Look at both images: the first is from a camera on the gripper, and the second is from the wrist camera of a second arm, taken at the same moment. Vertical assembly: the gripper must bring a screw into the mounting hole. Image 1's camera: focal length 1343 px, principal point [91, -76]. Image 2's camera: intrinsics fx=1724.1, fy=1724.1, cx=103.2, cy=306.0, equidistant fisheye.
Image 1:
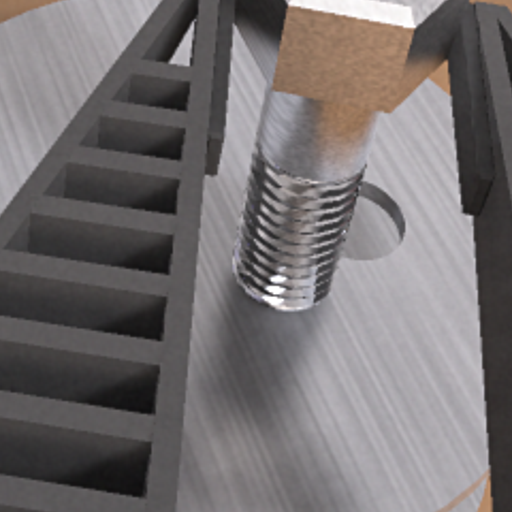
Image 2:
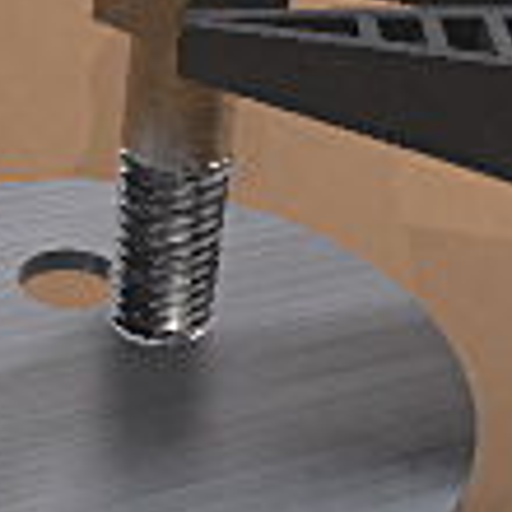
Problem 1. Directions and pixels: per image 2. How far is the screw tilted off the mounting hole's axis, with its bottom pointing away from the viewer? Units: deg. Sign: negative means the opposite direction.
1
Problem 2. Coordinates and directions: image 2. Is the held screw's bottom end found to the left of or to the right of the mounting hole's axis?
Right
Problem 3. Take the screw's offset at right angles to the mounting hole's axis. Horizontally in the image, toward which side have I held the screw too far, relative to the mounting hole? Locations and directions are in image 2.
The right.
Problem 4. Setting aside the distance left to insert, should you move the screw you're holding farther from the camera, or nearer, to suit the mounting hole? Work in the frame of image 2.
Farther
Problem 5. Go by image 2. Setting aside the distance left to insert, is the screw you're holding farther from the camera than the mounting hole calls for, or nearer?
Nearer
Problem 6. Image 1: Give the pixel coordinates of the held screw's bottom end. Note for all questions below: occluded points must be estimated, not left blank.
[282, 269]
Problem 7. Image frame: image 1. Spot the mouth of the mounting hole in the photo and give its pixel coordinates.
[353, 217]
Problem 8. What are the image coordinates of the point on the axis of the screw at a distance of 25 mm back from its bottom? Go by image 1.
[307, 162]
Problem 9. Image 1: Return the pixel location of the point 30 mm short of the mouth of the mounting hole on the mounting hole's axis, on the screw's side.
[392, 86]
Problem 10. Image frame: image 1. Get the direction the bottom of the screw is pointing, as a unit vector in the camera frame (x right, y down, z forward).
[-0.05, 0.77, 0.64]
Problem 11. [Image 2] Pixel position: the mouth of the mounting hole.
[71, 278]
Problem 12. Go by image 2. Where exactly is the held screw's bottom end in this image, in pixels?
[157, 318]
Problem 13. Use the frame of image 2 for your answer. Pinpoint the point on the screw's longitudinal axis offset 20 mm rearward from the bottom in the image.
[170, 203]
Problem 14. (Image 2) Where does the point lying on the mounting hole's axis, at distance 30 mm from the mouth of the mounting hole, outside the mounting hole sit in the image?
[81, 104]
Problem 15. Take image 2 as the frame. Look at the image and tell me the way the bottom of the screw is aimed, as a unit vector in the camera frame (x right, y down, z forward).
[-0.07, 0.81, 0.58]
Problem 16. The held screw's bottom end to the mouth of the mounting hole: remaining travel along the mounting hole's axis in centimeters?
0.1 cm
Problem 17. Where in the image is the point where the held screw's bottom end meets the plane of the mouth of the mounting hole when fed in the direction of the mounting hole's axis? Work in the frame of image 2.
[157, 326]
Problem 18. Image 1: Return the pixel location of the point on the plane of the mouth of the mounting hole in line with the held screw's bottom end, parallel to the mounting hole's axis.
[281, 275]
